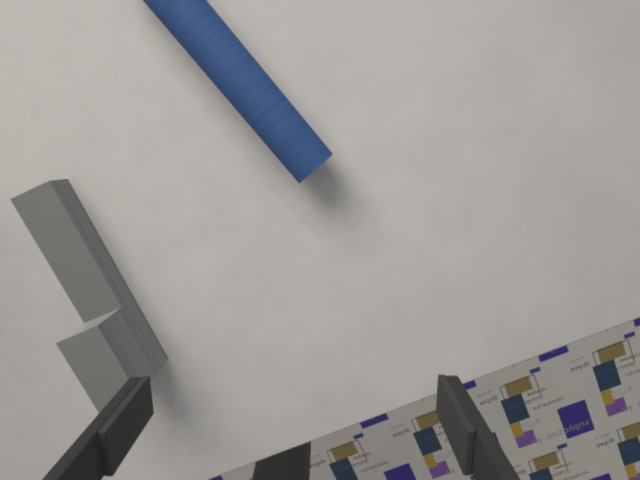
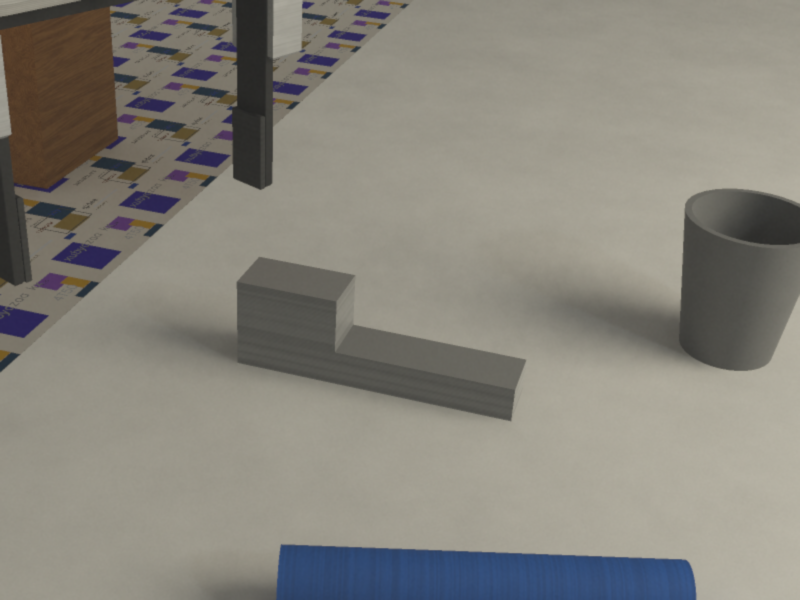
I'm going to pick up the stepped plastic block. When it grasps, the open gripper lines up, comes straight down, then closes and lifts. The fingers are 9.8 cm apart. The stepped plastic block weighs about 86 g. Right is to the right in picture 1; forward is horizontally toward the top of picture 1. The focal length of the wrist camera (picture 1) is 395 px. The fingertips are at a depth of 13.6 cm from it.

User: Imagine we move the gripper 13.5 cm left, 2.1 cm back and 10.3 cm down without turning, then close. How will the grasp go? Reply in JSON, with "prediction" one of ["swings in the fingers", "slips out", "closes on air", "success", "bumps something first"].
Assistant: {"prediction": "success"}

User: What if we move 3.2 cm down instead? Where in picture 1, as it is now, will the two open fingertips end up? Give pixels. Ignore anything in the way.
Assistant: [183, 349] and [414, 348]

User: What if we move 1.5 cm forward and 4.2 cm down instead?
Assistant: [189, 307] and [411, 305]

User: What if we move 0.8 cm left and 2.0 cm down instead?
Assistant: [153, 364] and [402, 362]

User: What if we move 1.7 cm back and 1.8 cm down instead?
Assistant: [175, 405] and [420, 404]

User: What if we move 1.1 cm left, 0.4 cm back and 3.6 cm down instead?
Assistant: [162, 353] and [387, 352]

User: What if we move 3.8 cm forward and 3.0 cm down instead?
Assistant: [175, 263] and [421, 261]

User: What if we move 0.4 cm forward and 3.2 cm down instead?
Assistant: [183, 340] and [415, 339]

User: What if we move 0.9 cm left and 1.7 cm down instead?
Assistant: [148, 368] and [401, 366]
